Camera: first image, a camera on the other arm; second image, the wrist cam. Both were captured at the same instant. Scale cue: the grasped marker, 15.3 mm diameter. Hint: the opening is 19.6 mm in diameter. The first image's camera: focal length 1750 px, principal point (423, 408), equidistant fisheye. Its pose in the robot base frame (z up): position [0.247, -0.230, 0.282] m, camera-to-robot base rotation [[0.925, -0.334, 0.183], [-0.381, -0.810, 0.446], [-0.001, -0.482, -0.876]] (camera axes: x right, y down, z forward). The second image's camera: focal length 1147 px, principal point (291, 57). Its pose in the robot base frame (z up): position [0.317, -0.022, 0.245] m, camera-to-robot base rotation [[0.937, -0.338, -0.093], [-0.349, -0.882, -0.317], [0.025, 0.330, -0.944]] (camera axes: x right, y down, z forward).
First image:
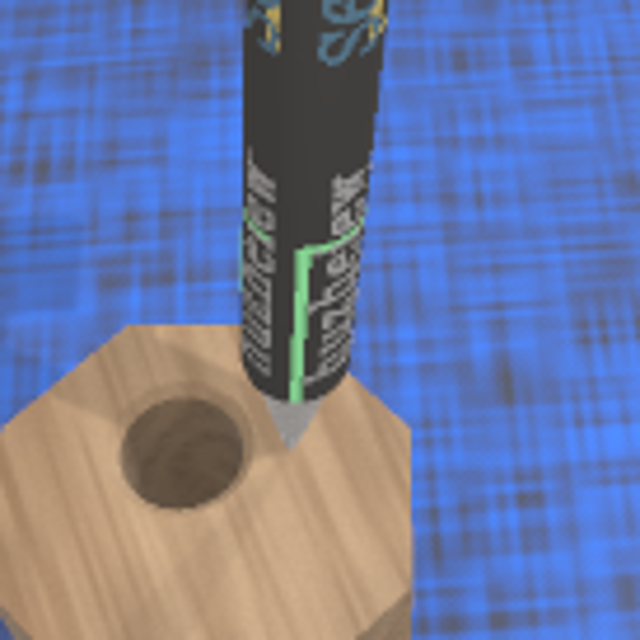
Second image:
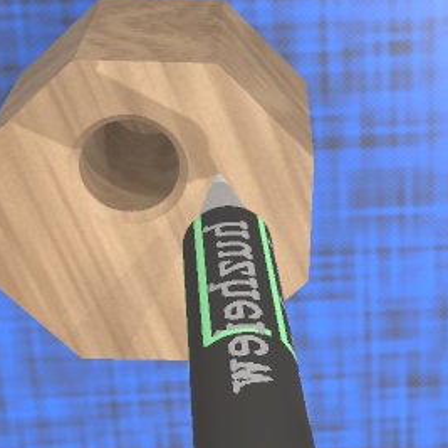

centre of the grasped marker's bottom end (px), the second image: (218, 177)
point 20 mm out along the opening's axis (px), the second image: (115, 218)
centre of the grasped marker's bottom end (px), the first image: (290, 445)
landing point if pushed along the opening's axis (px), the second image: (218, 174)
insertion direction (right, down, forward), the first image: [0.00, 0.48, 0.88]
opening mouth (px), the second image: (128, 170)
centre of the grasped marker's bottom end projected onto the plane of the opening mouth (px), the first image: (291, 450)
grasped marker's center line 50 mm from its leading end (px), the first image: (300, 265)
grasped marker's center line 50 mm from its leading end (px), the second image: (236, 318)
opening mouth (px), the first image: (180, 447)
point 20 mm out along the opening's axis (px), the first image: (163, 382)
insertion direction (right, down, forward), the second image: [-0.02, -0.33, 0.94]
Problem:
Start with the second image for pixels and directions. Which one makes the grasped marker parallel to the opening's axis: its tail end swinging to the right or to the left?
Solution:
left
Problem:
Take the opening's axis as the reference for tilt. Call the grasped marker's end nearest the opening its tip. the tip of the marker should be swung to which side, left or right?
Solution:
right
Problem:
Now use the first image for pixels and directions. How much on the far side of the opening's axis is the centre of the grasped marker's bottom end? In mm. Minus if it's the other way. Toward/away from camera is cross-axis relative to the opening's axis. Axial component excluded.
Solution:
-4
